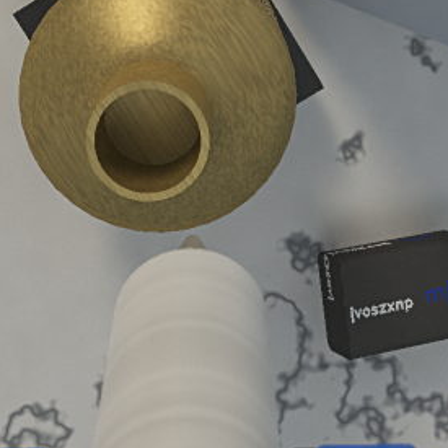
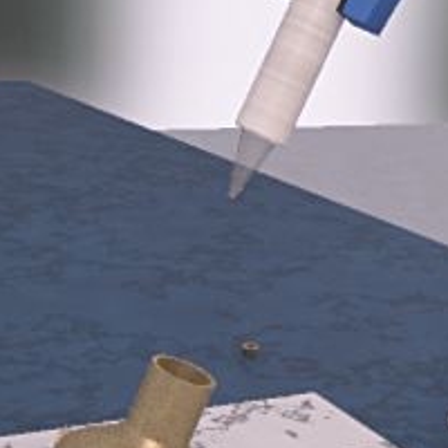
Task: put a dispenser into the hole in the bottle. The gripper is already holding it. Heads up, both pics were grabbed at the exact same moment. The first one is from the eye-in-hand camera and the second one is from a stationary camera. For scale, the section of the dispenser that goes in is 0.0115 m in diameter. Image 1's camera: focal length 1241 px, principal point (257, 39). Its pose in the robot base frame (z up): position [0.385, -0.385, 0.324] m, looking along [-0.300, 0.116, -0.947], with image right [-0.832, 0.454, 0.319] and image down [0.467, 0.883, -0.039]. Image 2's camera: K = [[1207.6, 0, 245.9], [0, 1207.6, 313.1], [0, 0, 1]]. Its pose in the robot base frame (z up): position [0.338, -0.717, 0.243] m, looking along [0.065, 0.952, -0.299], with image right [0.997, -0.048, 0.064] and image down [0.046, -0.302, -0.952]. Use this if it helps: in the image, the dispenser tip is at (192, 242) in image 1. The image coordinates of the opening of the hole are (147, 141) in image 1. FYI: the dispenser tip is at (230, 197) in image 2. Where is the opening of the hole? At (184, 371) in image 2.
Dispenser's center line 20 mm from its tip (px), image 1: (190, 311)
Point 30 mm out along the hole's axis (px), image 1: (137, 185)
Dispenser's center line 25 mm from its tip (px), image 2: (264, 124)
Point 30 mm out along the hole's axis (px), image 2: (220, 287)
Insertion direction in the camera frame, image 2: [-0.39, 0.89, 0.23]
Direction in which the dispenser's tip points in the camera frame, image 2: [-0.42, 0.90, 0.14]
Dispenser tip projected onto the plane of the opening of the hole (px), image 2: (162, 358)
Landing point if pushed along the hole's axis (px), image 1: (198, 145)

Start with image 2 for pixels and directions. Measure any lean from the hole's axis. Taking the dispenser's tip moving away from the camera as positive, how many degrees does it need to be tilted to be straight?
6°

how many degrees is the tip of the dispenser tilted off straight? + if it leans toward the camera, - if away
+6°

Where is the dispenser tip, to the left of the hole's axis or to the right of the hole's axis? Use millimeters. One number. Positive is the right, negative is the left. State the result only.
-8.2

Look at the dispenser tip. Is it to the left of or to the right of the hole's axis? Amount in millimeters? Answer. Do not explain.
8.2 mm left

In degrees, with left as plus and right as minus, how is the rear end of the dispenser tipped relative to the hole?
-2°

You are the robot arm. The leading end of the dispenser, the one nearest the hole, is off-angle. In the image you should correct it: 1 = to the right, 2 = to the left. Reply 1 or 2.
1

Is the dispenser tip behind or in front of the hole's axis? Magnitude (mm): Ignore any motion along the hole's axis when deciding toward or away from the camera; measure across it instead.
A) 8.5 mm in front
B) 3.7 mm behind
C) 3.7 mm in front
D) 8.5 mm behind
B

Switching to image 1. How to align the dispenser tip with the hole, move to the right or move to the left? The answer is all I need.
Left

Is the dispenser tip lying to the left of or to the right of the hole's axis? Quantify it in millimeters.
9.0 mm right

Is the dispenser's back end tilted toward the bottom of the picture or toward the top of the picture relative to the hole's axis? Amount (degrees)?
6° down

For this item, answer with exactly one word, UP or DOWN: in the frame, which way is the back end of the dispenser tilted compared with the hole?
DOWN
